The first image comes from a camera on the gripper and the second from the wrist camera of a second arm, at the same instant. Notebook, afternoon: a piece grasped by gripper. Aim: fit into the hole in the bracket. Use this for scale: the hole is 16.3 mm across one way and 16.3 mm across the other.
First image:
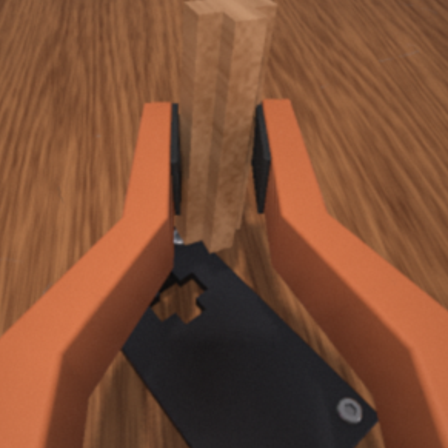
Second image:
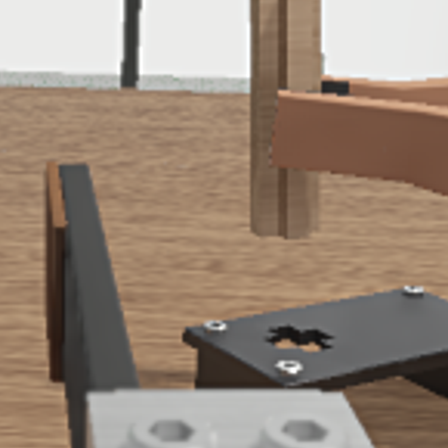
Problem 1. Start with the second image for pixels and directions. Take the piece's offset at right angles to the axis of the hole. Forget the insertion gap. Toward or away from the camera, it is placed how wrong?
Too far away from the camera

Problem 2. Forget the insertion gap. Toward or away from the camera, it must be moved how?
Toward the camera

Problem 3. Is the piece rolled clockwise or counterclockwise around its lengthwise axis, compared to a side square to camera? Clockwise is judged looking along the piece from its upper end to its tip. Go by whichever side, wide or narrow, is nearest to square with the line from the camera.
Counterclockwise

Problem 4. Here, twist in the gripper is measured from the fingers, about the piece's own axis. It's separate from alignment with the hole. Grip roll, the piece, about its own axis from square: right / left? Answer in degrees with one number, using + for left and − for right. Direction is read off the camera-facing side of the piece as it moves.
-23.8

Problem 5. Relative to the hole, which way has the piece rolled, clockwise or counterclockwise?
Clockwise

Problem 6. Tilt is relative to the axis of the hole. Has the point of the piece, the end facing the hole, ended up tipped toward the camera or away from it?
Toward the camera
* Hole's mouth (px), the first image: [177, 295]
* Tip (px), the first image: [207, 228]
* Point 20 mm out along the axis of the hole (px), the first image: [176, 253]
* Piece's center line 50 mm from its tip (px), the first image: [226, 41]
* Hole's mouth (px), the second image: [298, 338]
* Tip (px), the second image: [285, 232]
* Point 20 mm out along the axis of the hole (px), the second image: [305, 259]
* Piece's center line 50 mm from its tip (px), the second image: [285, 22]
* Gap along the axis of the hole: 24.0 mm
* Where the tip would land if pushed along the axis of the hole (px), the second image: [277, 325]
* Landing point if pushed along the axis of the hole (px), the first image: [205, 280]

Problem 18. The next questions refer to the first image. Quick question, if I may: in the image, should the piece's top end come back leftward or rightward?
It should come back 2.6° leftward.

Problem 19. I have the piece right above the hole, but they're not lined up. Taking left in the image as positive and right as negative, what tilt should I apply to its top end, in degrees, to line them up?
2.6°

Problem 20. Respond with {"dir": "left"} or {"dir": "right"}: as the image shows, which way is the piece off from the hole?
{"dir": "right"}
